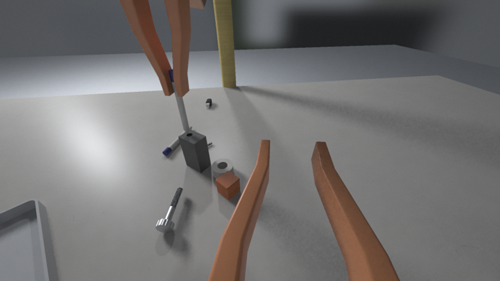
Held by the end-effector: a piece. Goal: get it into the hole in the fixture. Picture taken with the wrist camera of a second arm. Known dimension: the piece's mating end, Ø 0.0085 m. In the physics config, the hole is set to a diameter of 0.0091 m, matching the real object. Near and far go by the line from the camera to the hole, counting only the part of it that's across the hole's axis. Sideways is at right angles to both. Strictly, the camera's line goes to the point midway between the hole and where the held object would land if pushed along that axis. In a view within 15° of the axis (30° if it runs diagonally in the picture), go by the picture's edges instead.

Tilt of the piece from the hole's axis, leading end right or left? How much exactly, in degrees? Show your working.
Leading end at [187, 133]
50 mm back along its center line: [180, 102]
If it were straight, that would be at [179, 102]
The difference has a component of 0.6 px right
At about 0.79 px/mm, that's 0.6 / 0.79 = 0.8 mm
Its back end leans asin(0.8 / 50) = 1° that way, so its leading end points left
=> left, 1°
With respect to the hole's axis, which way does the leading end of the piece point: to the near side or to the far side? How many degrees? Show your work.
If it were straight, the piece would be seen about 58° from end-on
It's seen about 57° from end-on
Its back end leans 58 - 57 = 1° to the near side, so its leading end points to the far side
=> far side, 1°
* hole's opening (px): [189, 134]
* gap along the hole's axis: 1.3 mm
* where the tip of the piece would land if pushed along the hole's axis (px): [187, 134]
